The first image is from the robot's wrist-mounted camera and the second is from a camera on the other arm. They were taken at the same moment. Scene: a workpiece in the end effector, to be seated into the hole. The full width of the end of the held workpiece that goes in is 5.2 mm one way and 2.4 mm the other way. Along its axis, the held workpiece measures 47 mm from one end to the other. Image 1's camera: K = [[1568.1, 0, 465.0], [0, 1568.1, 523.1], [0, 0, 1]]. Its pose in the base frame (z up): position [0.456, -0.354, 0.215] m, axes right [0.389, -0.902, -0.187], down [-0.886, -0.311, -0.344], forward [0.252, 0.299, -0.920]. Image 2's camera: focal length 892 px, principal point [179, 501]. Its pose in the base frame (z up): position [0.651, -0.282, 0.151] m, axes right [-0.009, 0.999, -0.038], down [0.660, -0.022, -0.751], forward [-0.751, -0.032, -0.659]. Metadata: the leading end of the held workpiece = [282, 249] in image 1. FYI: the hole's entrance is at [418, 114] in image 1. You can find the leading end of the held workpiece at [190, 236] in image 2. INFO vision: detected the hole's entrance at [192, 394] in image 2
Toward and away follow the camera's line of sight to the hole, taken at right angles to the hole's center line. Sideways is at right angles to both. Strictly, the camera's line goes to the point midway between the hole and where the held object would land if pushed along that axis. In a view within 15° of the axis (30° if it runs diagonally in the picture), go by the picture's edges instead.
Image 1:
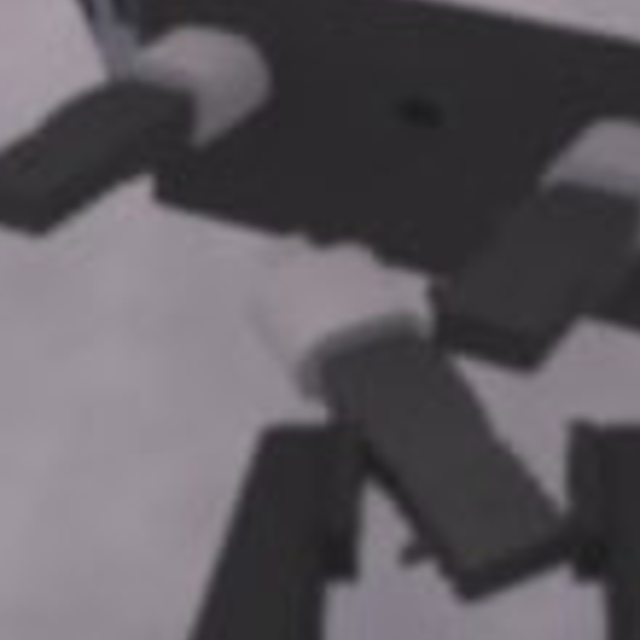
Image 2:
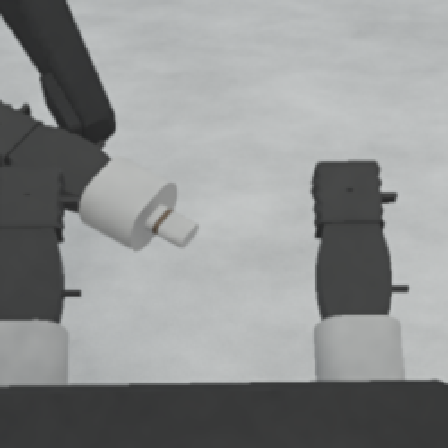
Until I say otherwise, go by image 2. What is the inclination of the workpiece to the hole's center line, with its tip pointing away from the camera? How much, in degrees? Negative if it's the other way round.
-11

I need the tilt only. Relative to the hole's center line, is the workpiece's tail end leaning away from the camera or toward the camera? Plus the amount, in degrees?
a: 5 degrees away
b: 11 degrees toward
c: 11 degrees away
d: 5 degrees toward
c

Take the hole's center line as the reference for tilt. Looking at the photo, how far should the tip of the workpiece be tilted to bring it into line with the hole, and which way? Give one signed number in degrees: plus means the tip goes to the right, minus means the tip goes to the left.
-54°

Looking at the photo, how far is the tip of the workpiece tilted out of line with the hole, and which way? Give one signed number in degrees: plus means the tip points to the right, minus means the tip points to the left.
54°

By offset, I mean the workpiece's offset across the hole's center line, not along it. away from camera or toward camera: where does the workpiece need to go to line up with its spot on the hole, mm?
toward camera, 3 mm

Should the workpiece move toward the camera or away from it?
toward

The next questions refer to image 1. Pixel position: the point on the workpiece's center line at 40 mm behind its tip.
[479, 513]

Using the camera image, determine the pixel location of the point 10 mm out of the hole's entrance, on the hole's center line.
[375, 149]

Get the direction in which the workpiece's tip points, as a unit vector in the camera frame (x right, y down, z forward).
[-0.48, -0.65, 0.59]

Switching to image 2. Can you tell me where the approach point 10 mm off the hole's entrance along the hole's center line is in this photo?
[191, 335]

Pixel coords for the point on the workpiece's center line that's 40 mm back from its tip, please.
[6, 138]

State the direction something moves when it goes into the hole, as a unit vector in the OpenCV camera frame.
[0.01, 0.96, -0.26]

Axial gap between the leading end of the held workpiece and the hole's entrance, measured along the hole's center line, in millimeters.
29 mm

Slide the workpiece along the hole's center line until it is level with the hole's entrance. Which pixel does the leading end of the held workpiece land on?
[193, 401]

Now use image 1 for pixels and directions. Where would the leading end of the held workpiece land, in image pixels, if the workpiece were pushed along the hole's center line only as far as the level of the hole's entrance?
[416, 138]
